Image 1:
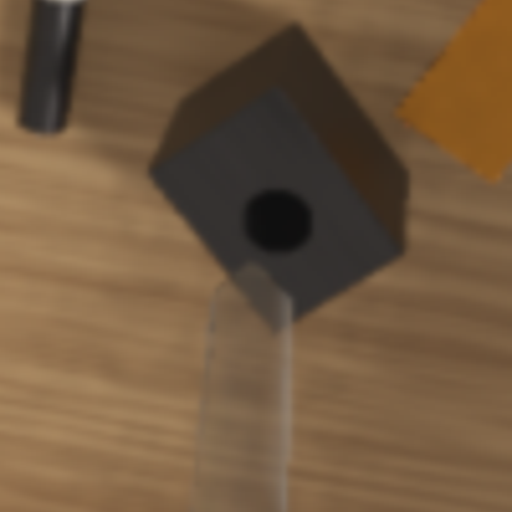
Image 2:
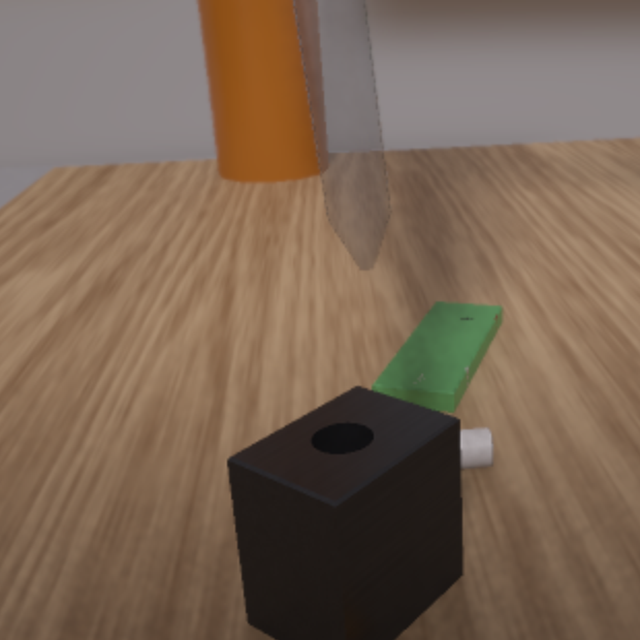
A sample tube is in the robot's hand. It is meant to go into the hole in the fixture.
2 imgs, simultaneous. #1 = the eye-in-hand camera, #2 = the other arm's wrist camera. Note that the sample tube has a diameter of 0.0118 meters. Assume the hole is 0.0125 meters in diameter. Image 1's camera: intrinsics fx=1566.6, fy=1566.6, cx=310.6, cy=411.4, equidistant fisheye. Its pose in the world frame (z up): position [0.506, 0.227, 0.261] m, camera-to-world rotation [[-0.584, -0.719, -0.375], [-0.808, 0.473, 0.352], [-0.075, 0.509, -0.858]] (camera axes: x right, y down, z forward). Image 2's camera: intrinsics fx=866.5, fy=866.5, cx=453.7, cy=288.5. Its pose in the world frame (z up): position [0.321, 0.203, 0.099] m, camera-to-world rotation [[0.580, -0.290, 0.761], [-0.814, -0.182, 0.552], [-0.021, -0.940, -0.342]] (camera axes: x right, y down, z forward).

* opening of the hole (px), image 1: [277, 221]
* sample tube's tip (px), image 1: [252, 271]
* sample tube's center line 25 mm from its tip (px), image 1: [247, 363]
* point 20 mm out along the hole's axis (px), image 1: [266, 270]
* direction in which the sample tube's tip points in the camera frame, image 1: [0.00, -0.59, 0.81]
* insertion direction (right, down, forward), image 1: [0.08, -0.51, 0.86]
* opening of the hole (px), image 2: [342, 437]
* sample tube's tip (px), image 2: [366, 267]
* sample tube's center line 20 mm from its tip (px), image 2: [352, 165]
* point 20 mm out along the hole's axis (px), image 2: [335, 346]
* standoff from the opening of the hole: 35 mm
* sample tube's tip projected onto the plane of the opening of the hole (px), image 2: [376, 430]
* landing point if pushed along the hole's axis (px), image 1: [275, 184]

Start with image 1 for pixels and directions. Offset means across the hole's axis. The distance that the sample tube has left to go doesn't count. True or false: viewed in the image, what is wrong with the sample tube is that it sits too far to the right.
False

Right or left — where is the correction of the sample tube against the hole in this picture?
Right

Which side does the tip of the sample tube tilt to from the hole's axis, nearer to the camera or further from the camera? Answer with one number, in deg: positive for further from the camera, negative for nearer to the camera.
-4

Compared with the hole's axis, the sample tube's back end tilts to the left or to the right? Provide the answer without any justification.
right

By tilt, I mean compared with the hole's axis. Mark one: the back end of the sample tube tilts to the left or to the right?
right

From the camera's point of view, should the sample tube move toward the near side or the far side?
Toward the far side.

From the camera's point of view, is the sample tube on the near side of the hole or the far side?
The near side.

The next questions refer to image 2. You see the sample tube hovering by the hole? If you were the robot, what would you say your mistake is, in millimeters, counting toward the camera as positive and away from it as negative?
-2 mm

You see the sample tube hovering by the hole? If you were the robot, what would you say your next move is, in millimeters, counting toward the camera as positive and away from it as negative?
+2 mm
